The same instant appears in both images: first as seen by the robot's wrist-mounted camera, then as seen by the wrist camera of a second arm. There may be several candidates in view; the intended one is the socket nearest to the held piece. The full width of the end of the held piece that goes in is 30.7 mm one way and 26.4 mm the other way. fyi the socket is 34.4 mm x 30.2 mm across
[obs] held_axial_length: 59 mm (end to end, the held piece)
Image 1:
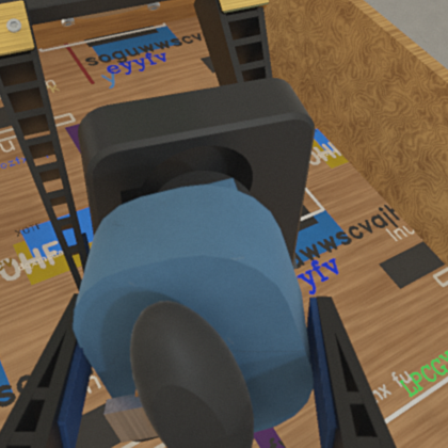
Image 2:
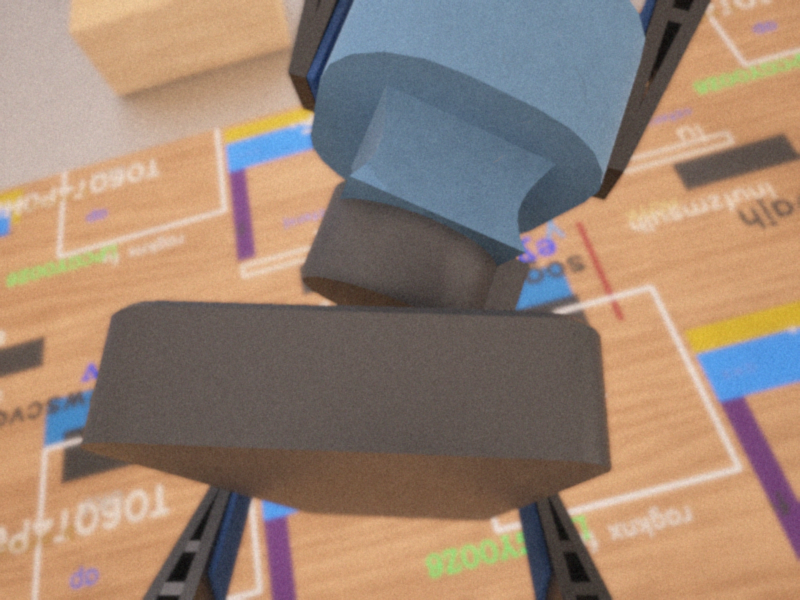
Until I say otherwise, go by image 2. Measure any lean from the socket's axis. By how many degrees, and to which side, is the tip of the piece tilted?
17° to the left
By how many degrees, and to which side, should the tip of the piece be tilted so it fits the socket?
17° to the right
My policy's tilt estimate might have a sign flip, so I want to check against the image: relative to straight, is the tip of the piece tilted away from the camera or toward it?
The tip is tilted away from the camera.
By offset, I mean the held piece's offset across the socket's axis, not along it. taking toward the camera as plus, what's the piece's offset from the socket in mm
-1 mm
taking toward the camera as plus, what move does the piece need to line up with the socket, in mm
+1 mm
